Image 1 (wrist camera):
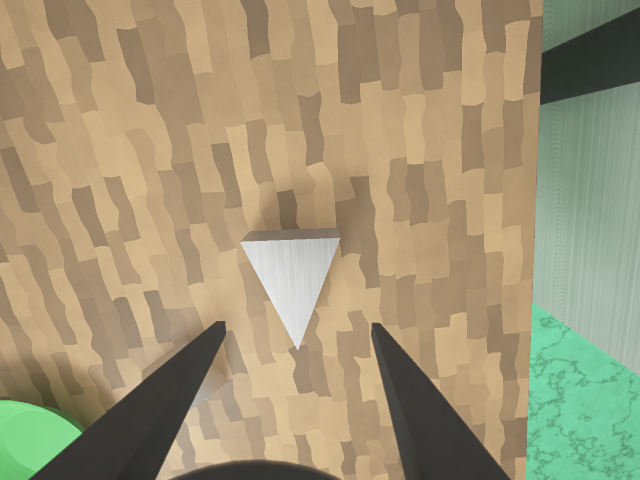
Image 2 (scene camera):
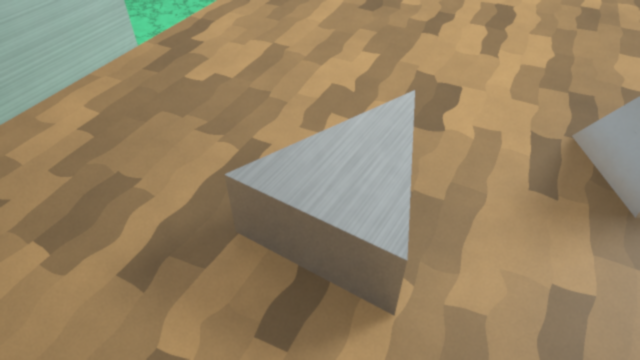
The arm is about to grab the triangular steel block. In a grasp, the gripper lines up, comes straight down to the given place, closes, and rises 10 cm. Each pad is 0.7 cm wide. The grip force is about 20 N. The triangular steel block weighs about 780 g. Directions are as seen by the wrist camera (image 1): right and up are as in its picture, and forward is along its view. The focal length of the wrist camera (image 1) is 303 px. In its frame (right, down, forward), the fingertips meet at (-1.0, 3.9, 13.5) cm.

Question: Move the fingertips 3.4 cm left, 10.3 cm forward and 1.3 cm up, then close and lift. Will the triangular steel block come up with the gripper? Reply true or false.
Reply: false
